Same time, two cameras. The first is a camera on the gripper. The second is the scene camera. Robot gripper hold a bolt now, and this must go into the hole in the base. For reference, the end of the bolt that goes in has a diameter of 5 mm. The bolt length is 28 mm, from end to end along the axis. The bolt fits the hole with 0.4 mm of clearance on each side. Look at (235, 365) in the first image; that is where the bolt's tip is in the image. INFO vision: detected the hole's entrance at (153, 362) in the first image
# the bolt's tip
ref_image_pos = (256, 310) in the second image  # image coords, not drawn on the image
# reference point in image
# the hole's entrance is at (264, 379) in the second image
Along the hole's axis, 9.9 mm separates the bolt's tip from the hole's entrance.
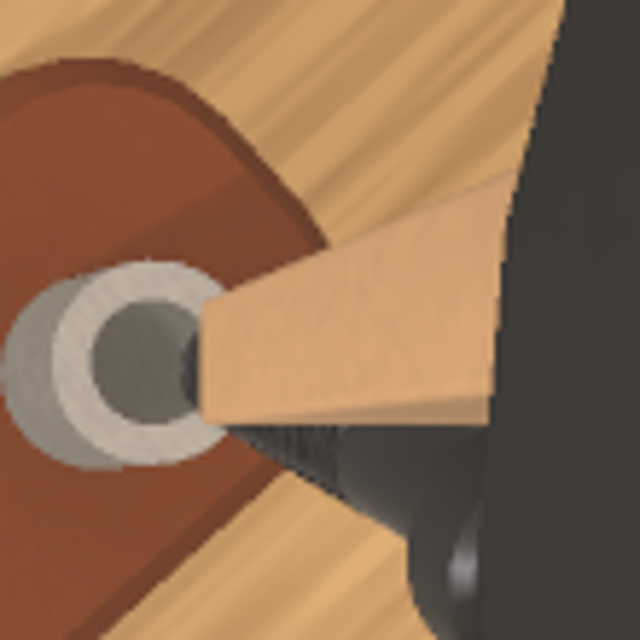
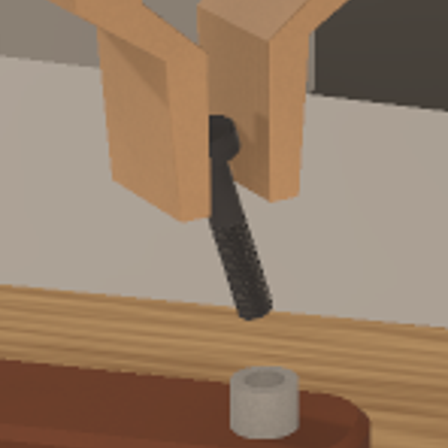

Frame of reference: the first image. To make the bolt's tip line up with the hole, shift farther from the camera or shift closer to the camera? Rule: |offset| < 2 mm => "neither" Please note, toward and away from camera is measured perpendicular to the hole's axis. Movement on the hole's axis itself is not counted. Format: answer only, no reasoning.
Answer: neither
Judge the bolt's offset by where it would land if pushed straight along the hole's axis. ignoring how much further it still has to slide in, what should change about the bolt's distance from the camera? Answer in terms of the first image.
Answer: make it farther
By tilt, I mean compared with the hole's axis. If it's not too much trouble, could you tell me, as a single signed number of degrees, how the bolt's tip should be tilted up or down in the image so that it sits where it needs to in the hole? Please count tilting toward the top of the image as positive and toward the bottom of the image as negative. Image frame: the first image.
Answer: -17°
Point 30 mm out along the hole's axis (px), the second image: (261, 168)
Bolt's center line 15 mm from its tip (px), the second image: (226, 216)
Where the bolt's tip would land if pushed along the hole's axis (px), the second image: (256, 379)
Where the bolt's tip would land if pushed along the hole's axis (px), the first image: (141, 380)
